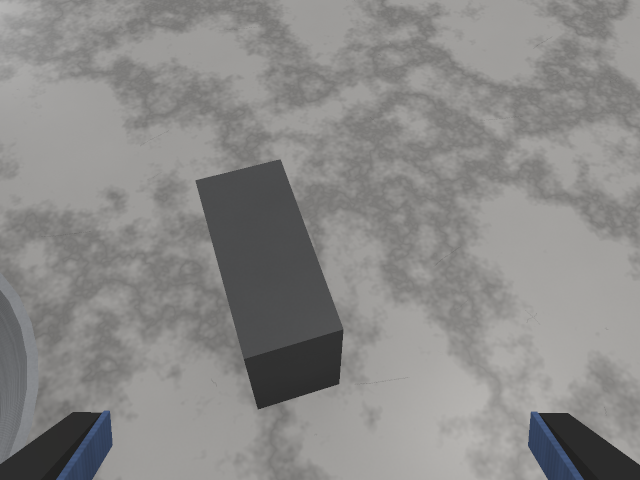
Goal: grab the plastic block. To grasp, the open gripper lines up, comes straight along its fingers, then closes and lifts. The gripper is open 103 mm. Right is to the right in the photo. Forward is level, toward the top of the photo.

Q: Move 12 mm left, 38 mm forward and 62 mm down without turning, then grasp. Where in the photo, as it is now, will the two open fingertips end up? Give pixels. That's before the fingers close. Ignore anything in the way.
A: (145, 369) and (428, 370)

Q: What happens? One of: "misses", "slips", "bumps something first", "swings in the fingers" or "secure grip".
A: secure grip
